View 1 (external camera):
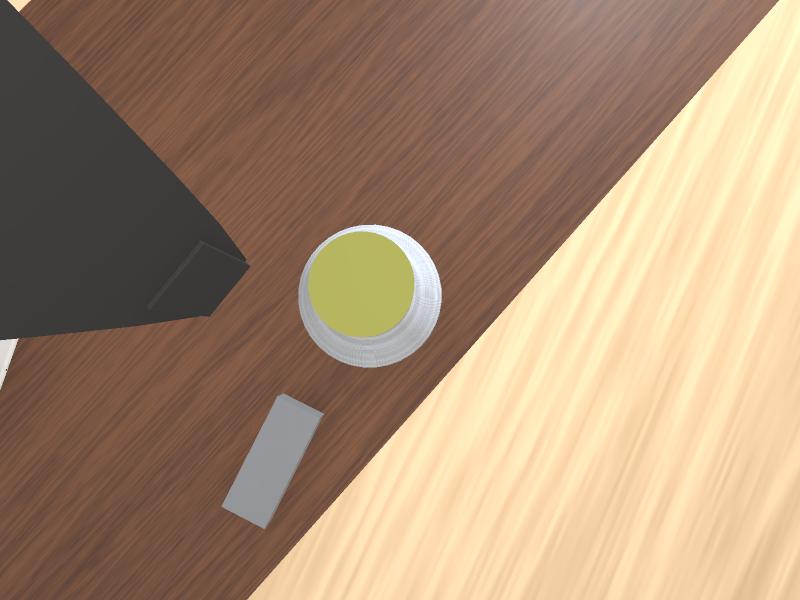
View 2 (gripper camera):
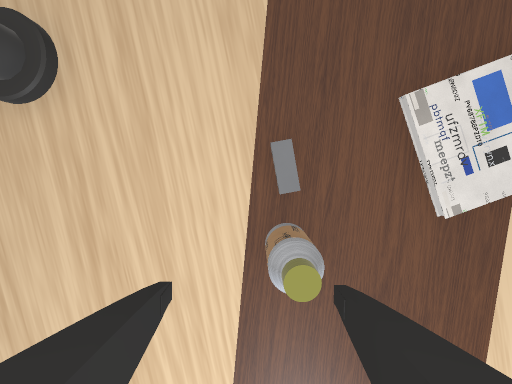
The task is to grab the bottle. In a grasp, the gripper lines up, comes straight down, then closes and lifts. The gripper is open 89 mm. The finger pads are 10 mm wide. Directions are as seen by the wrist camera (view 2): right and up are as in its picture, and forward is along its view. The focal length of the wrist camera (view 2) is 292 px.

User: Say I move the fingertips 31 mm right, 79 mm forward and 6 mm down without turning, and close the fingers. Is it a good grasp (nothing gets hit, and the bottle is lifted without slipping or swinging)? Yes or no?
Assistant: Yes

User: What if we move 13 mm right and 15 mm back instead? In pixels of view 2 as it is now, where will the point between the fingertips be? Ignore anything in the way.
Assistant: [277, 302]

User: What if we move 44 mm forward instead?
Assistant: [253, 270]

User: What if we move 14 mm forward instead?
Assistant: [253, 284]

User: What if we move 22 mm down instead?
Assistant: [253, 332]

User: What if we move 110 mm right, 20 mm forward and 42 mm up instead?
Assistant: [431, 212]

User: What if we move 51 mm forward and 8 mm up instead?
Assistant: [253, 256]

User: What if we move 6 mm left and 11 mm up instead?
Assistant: [242, 271]

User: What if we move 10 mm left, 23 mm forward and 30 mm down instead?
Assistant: [237, 326]
